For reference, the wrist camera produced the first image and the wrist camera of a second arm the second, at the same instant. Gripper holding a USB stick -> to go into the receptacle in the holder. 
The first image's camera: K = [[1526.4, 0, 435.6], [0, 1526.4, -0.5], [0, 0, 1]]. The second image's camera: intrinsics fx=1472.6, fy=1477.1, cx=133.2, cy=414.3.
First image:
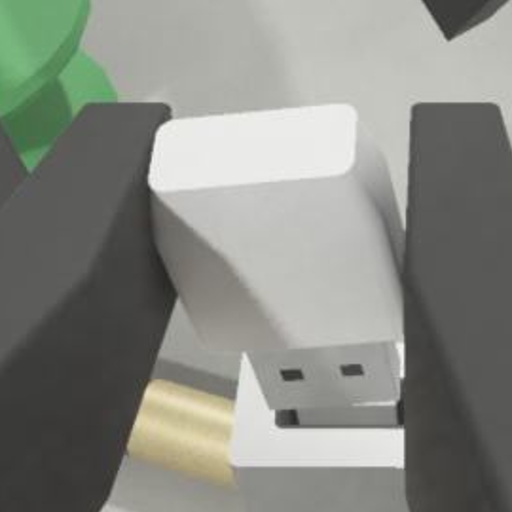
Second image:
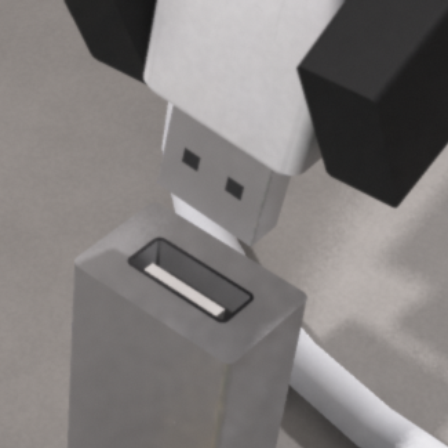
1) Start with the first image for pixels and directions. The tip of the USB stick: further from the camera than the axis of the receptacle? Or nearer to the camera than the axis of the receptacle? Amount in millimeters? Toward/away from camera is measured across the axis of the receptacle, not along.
nearer, 3 mm
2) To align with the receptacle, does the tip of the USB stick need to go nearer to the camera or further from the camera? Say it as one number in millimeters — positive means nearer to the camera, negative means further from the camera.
-3
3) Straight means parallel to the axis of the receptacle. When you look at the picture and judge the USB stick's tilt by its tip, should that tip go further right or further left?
The tip should go further left.
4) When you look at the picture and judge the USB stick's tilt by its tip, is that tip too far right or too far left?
The tip is too far right.
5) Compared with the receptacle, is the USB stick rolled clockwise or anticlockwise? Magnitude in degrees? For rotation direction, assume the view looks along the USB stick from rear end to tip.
anticlockwise, 2 degrees
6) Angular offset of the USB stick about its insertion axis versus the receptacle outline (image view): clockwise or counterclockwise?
counterclockwise
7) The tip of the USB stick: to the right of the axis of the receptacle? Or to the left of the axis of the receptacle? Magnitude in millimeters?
left, 1 mm
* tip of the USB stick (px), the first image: (335, 385)
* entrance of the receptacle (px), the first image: (344, 402)
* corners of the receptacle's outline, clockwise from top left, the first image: (283, 381), (409, 381), (407, 425), (278, 424)
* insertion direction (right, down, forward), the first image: [0.05, 0.72, 0.69]
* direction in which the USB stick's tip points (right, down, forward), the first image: [0.14, 0.71, 0.69]
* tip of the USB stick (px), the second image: (216, 205)
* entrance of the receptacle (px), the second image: (190, 279)
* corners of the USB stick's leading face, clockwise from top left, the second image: (155, 184), (183, 163), (277, 226), (250, 249)
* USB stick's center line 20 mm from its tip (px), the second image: (256, 43)
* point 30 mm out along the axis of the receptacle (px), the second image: (220, 29)
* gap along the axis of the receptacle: 8 mm
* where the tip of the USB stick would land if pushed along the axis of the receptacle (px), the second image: (208, 263)
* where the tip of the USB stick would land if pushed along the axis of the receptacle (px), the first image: (343, 431)
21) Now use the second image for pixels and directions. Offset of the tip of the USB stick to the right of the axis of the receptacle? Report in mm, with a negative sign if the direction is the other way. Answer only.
+2
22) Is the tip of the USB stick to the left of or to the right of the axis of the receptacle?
right
